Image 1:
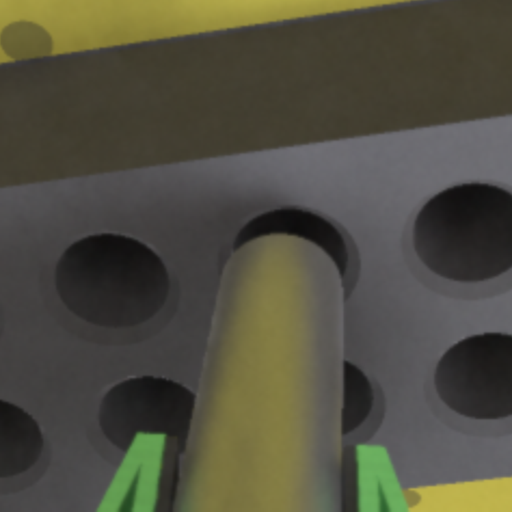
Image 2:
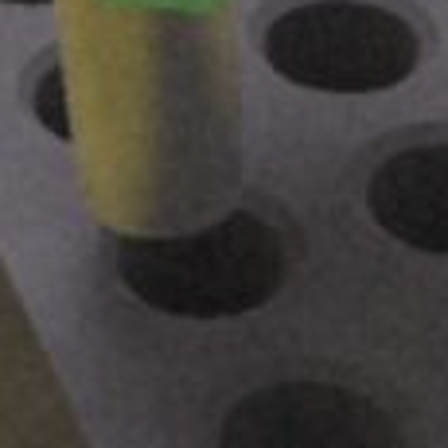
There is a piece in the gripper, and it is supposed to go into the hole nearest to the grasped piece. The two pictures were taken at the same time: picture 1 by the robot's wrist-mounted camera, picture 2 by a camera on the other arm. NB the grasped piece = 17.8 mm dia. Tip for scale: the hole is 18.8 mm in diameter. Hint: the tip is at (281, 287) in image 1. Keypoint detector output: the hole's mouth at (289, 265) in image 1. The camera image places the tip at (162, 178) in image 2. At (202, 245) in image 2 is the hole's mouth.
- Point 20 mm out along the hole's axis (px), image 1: (286, 355)
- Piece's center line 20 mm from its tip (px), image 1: (271, 379)
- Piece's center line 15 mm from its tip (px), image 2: (151, 73)
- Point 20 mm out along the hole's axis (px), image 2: (204, 105)
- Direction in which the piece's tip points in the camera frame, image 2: [0.18, 0.76, 0.62]
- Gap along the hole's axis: 11.3 mm
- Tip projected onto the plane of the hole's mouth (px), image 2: (162, 255)
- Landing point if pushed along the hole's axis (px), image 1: (283, 241)
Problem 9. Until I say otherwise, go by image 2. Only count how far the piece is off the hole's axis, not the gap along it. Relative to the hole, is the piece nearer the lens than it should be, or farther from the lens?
Nearer
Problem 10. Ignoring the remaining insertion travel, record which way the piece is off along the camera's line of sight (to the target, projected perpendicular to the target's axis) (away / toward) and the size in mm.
Toward, 1.8 mm
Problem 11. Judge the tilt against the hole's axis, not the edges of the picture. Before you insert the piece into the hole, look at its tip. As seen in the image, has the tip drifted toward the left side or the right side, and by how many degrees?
The right side, 4 degrees
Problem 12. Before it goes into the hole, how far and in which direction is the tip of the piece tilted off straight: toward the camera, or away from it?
3° away from the camera
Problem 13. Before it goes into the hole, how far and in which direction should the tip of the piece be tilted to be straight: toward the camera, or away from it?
3° toward the camera
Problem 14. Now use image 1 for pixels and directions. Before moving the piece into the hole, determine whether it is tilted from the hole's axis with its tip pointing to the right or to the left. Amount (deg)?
2° right
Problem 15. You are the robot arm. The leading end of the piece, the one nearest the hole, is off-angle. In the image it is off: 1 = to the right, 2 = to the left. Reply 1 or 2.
1
